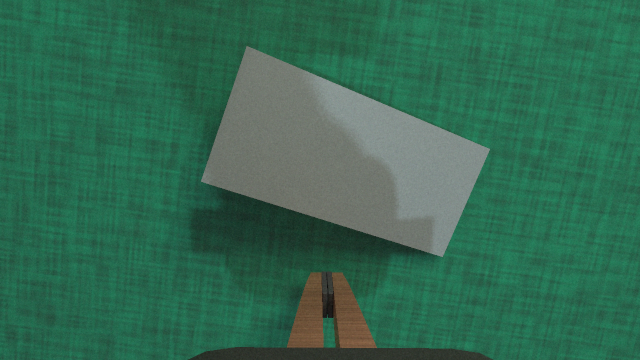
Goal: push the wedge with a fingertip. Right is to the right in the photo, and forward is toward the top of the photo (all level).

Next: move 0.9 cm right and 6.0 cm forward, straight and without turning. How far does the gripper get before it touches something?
About 2.1 cm
